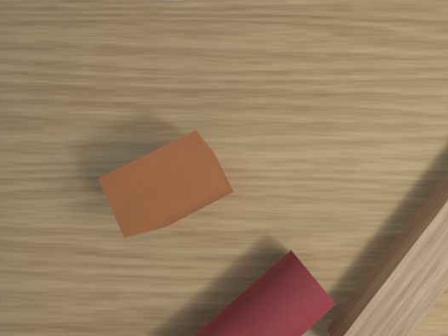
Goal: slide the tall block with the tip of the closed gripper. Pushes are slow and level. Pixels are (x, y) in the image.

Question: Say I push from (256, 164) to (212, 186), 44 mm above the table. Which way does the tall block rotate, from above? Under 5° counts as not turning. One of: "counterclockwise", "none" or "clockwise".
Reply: clockwise
